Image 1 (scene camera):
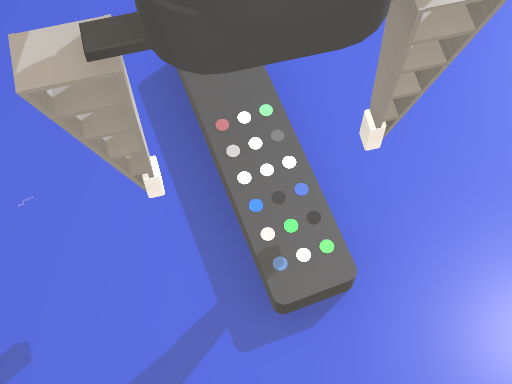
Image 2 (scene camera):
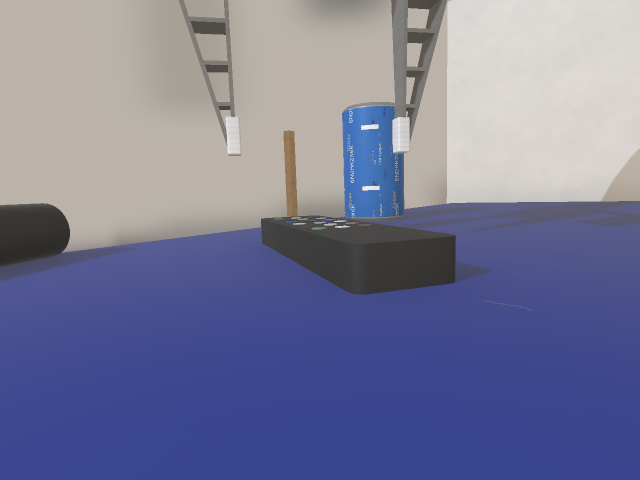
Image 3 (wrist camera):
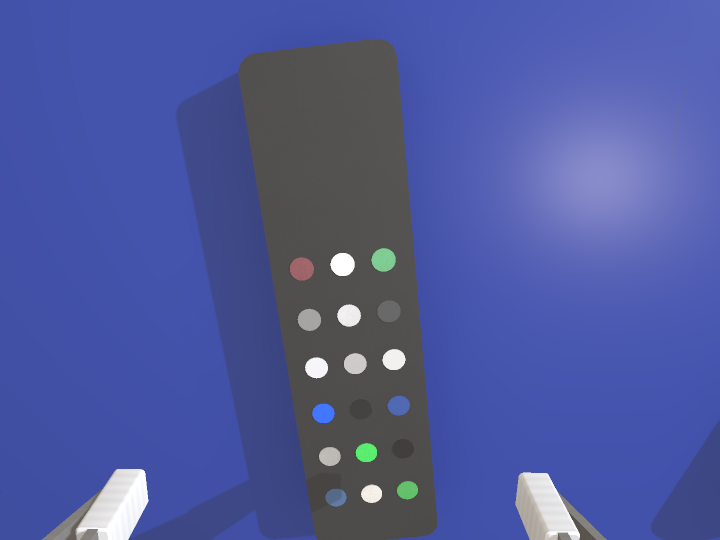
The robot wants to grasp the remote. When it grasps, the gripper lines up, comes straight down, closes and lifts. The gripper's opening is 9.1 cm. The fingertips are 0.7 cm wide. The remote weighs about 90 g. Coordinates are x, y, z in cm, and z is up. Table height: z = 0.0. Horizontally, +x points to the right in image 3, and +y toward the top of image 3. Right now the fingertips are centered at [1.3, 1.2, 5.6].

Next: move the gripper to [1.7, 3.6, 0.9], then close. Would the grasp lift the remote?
Yes

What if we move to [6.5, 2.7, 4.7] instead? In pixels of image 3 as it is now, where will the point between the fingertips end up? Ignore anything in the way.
[538, 411]

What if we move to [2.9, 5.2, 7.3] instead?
[409, 375]
